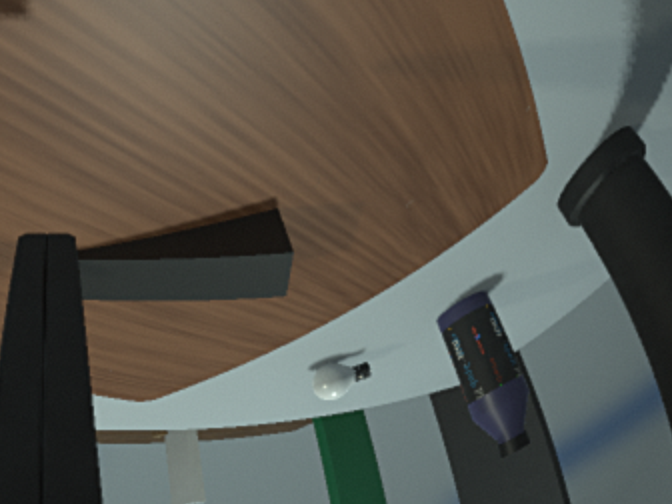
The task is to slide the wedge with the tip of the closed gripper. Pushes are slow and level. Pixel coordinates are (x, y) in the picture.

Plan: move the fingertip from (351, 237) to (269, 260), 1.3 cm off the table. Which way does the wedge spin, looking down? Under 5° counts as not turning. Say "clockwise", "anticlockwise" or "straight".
straight
